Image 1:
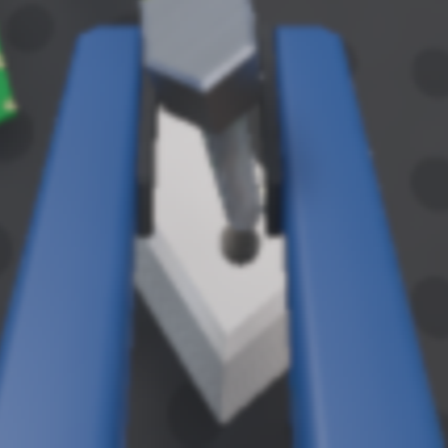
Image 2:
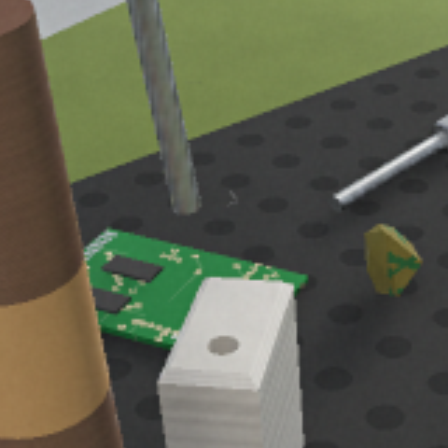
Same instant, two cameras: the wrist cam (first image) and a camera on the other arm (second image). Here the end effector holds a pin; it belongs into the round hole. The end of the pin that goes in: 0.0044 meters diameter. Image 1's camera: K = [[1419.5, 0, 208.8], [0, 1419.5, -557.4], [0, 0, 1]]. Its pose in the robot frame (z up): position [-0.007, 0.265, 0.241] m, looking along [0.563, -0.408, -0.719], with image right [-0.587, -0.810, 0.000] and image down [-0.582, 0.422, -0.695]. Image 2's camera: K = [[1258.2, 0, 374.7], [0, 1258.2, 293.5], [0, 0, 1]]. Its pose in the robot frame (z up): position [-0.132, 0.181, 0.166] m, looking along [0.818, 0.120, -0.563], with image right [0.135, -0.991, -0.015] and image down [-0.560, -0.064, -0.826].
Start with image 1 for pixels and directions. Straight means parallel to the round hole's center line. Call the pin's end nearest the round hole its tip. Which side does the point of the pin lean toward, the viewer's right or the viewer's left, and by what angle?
The viewer's right, 5°

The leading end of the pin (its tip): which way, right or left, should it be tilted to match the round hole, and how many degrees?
Left, 5°

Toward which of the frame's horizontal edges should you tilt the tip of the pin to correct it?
Toward the bottom edge

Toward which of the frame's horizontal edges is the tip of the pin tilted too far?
Toward the top edge

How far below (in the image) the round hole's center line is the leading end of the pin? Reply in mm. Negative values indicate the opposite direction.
4

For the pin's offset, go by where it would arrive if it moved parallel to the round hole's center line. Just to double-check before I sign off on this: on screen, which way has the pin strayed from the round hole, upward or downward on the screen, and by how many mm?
Downward, 4 mm
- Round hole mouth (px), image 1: (240, 243)
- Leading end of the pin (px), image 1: (243, 209)
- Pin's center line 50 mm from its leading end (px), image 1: (206, 59)
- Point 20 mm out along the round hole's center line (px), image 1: (242, 193)
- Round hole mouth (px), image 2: (223, 345)
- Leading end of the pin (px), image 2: (187, 207)
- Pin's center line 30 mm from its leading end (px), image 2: (147, 22)
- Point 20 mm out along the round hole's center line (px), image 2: (212, 244)
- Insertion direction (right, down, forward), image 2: [0.02, 0.83, 0.56]
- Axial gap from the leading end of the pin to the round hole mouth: 29 mm
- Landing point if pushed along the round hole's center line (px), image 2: (204, 355)
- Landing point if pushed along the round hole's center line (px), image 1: (239, 279)
